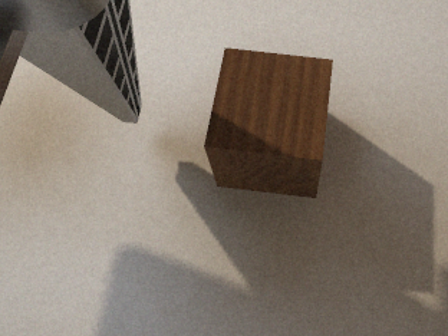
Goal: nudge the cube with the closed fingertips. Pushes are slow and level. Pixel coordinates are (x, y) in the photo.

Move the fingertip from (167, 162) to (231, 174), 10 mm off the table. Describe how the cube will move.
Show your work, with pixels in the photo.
In the photo, it goes mostly right.
The center of mass is at (272, 126). Projected to the push's height, it's at (272, 136).
The push's line passes below the center of mass.
Pushing right, below the center of mass, turns it counterclockwise.
Answer: It slides, and turns counterclockwise by about 15° (seen from above).
